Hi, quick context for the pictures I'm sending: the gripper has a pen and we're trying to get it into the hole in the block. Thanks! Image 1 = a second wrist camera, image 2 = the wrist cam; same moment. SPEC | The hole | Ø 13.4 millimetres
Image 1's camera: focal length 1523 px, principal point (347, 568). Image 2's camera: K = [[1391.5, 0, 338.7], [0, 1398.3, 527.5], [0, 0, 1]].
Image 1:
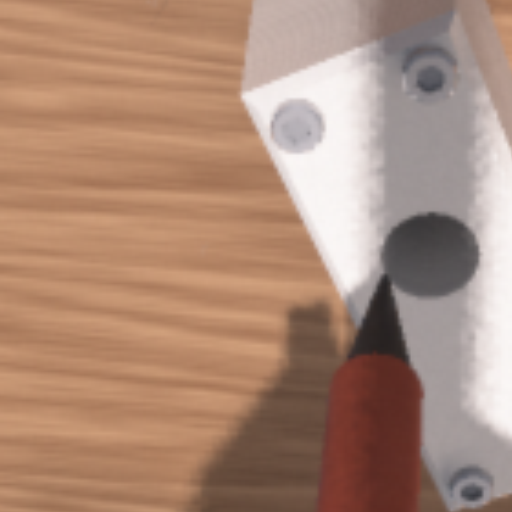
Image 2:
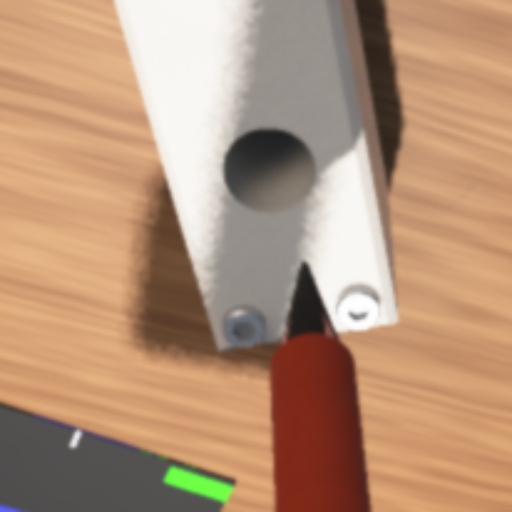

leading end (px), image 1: (384, 277)
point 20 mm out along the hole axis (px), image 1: (434, 343)
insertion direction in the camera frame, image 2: [-0.01, -0.69, 0.72]
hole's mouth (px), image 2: (269, 171)
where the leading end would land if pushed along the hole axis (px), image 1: (384, 220)

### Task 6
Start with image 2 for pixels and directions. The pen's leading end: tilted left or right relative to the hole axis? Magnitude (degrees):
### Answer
3 deg left

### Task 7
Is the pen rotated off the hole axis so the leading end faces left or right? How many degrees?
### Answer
3 deg left
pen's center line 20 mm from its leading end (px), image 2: (311, 351)
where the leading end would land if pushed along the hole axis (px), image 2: (305, 212)
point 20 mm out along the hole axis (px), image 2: (266, 248)
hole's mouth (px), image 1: (430, 256)

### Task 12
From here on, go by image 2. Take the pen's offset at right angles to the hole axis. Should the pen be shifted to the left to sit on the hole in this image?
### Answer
Yes

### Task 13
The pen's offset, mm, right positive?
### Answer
5.2 mm
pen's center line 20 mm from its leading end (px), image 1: (377, 373)

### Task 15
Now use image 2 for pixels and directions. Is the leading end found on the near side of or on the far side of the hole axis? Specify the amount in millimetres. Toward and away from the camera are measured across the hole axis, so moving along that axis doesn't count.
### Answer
6.4 mm to the far side

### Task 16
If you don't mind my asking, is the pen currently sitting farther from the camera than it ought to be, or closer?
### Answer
farther
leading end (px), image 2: (304, 264)

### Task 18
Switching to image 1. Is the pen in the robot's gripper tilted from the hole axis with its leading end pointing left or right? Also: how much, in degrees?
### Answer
3 deg right
